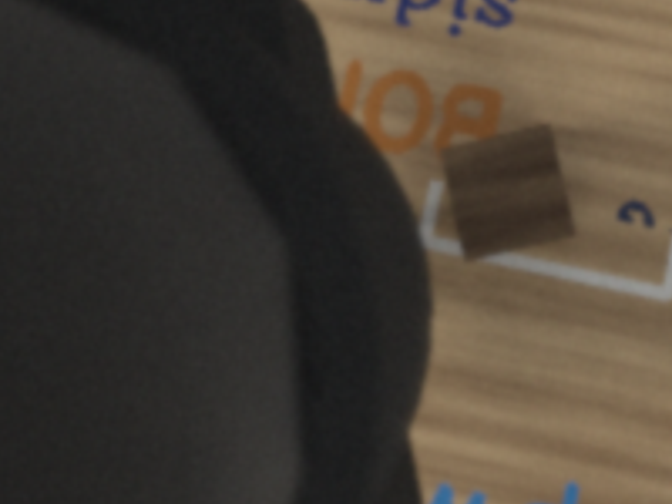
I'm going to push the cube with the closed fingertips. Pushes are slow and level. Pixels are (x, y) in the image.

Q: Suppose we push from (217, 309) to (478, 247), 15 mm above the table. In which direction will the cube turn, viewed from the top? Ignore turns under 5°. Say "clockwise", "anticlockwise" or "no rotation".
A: anticlockwise
